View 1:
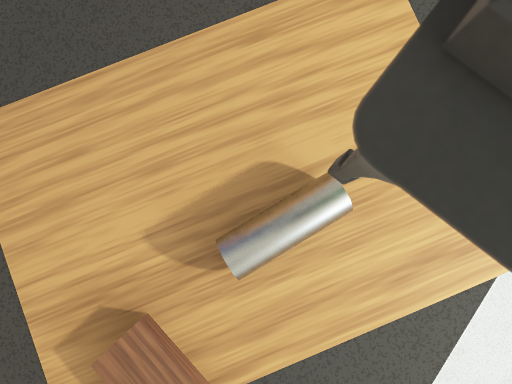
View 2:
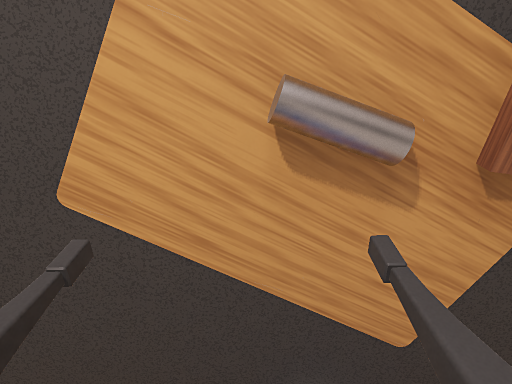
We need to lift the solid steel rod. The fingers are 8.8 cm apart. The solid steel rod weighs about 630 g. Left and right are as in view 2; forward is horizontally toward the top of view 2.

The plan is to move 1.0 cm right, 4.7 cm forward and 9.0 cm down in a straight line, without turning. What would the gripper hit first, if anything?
Nothing
